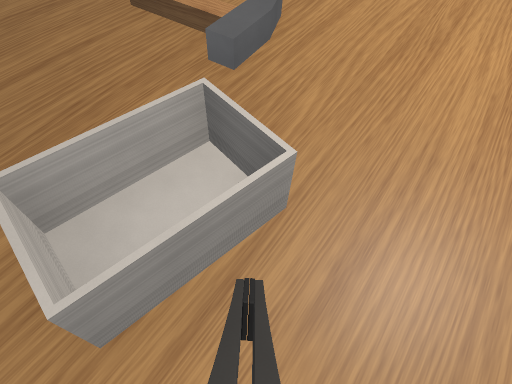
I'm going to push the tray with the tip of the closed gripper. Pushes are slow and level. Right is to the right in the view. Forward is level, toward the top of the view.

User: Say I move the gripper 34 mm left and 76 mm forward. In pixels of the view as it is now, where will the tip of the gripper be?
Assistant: [189, 159]

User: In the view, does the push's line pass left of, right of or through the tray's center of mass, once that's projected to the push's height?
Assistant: Right of it

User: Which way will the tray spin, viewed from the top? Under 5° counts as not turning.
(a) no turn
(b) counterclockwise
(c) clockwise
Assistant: b
